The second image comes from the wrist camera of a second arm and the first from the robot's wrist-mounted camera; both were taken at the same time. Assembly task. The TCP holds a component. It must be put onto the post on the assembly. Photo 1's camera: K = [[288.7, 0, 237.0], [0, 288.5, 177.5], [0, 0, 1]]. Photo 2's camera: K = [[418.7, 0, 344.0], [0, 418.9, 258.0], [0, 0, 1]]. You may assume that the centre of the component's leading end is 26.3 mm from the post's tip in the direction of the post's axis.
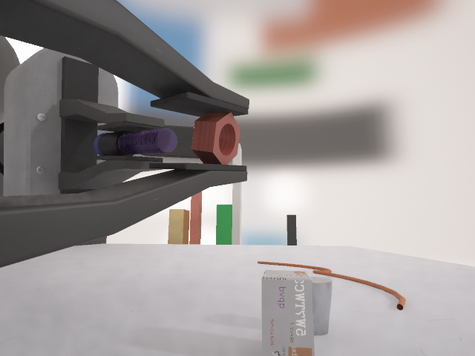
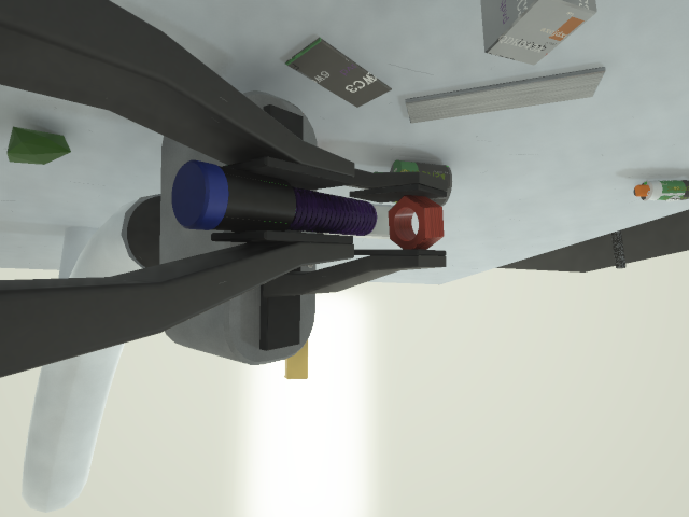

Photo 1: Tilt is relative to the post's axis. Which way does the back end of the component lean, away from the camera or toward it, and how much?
Away from the camera, 11 degrees.
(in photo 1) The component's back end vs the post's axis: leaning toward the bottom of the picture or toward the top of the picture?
Down
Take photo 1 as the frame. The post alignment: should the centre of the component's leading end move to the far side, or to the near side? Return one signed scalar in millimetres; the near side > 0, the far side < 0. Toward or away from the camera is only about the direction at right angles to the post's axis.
0
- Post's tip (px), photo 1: (167, 140)
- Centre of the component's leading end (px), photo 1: (206, 137)
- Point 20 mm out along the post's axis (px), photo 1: (195, 138)
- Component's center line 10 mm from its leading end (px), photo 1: (227, 139)
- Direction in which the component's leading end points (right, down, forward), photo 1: [-0.87, -0.15, 0.46]
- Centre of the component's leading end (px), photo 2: (405, 224)
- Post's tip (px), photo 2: (363, 218)
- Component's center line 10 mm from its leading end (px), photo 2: (423, 222)
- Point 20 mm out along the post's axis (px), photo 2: (396, 223)
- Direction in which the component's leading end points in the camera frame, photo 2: [-0.79, 0.11, -0.61]
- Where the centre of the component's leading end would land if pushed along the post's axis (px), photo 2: (364, 218)
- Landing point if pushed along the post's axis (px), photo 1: (168, 140)
